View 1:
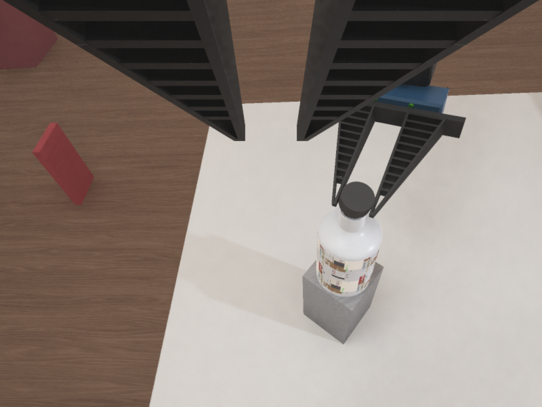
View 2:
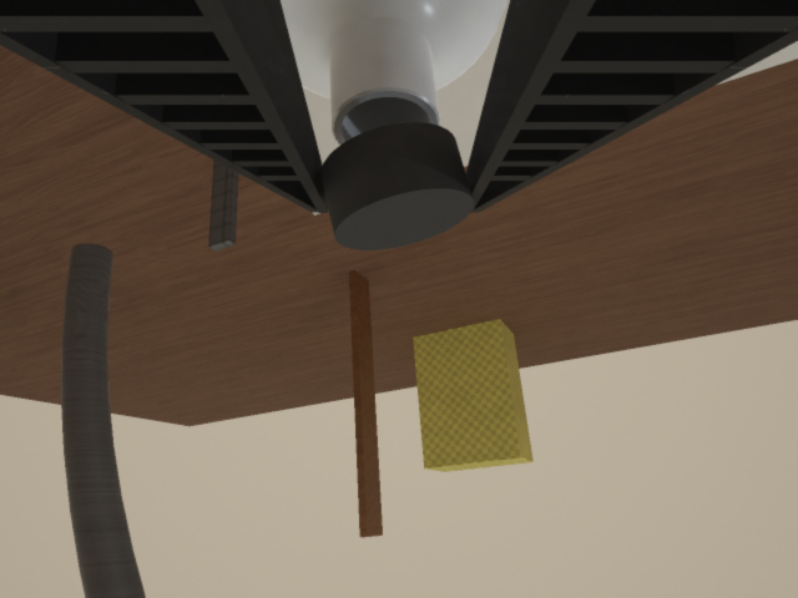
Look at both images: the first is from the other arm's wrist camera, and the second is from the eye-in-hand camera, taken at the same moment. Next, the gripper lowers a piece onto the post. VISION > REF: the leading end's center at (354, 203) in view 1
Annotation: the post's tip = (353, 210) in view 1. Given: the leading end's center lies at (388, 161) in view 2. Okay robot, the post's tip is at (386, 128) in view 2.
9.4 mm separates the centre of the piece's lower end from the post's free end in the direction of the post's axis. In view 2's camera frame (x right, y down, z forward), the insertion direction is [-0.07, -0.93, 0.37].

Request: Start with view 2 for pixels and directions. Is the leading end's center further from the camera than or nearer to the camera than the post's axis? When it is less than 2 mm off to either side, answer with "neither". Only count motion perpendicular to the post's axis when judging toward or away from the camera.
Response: neither
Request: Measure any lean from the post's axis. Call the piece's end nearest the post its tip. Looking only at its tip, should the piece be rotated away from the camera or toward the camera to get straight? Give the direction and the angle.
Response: Away from the camera, 9°
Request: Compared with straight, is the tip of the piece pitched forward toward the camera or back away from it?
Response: The tip is pitched forward toward the camera.
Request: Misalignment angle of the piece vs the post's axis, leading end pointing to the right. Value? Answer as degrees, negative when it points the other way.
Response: -9
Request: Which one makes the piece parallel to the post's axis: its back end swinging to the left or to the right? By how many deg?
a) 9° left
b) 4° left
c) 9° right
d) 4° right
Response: a
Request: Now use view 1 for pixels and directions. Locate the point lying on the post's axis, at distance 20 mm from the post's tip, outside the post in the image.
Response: (355, 196)
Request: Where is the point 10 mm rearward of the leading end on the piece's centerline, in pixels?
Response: (357, 198)
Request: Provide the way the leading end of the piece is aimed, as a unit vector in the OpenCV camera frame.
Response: [0.00, 0.43, 0.90]
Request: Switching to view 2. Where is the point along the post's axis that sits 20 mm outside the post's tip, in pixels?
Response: (392, 207)
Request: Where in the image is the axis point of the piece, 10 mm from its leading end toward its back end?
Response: (399, 204)
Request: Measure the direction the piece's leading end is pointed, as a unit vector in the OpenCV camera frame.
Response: [-0.23, -0.95, 0.22]
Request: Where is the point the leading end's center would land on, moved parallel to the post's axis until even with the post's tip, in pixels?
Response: (386, 125)
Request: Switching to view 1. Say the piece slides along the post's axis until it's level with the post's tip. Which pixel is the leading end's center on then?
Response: (353, 209)
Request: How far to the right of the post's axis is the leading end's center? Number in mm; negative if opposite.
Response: 0
